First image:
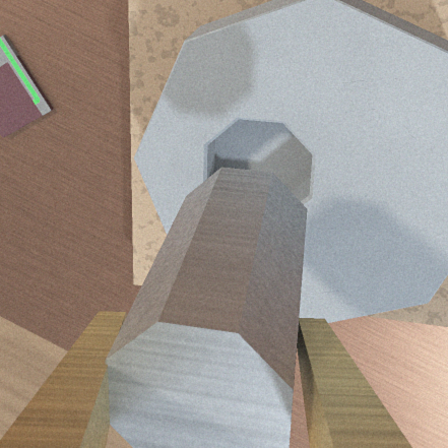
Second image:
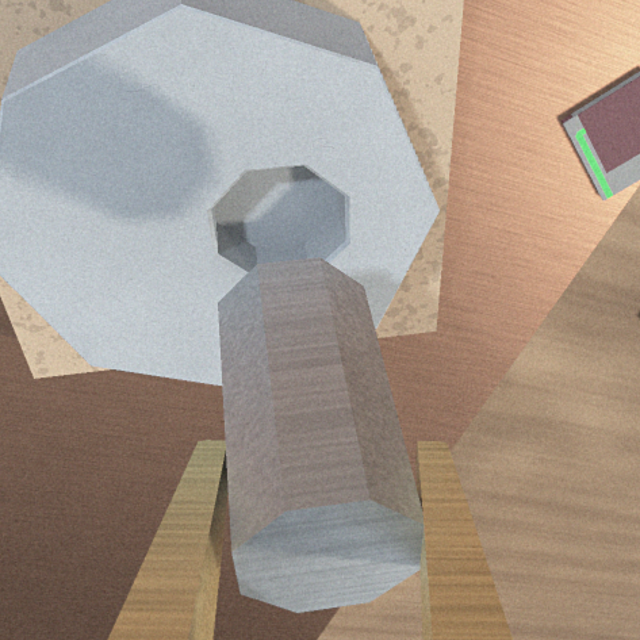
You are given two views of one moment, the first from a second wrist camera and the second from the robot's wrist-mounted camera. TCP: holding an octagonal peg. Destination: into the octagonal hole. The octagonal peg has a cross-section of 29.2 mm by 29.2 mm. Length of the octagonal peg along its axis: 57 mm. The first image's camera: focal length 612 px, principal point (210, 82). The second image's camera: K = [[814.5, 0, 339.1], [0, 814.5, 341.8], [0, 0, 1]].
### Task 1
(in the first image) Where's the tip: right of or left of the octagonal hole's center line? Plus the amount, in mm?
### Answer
0 mm
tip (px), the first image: (244, 224)
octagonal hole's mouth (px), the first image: (257, 171)
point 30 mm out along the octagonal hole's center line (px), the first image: (243, 222)
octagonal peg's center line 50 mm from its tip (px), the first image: (204, 375)
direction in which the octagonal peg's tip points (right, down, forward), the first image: [0.19, -0.28, 0.94]
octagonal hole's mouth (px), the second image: (280, 227)
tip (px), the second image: (293, 317)
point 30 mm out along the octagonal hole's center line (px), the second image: (294, 313)
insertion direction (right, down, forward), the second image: [-0.15, -0.68, 0.71]
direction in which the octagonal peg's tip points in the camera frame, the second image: [-0.14, -0.68, 0.72]
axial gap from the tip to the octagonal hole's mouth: 31 mm
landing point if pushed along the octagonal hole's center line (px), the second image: (279, 227)
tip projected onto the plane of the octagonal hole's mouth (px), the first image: (259, 171)
